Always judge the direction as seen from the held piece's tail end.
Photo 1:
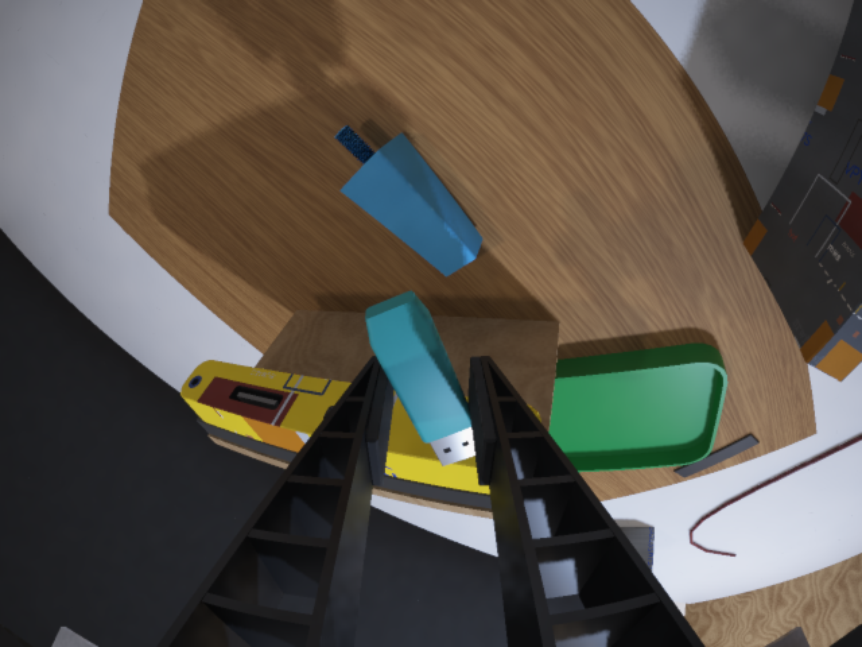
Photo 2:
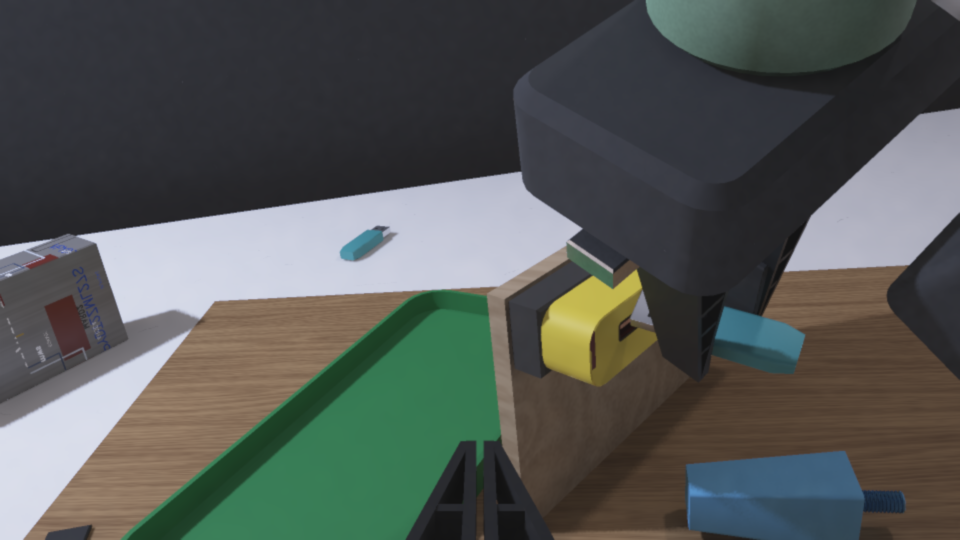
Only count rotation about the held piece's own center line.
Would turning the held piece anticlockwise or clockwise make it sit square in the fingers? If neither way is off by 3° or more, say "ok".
Clockwise
